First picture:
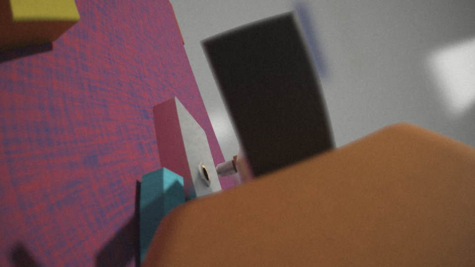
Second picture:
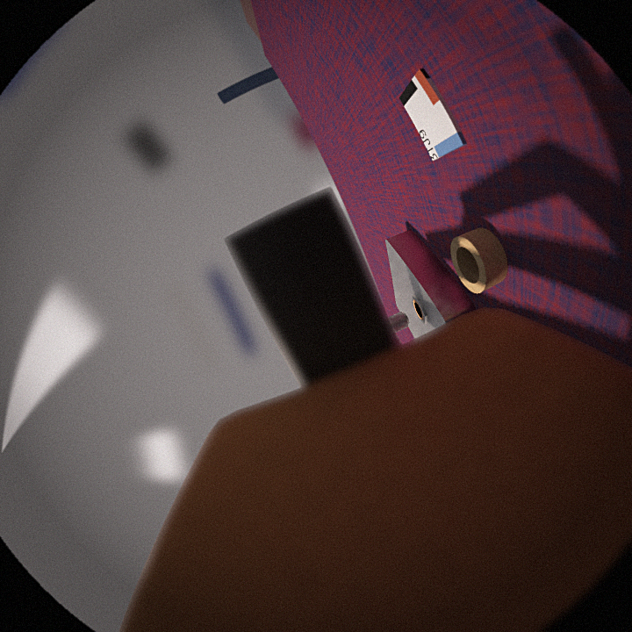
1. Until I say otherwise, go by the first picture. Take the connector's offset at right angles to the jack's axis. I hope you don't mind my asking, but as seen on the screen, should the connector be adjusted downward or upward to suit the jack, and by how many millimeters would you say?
Upward, 1 mm

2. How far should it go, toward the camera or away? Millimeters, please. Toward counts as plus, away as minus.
-4 mm

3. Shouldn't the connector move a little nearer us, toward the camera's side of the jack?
No

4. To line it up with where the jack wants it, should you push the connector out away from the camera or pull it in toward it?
Push out
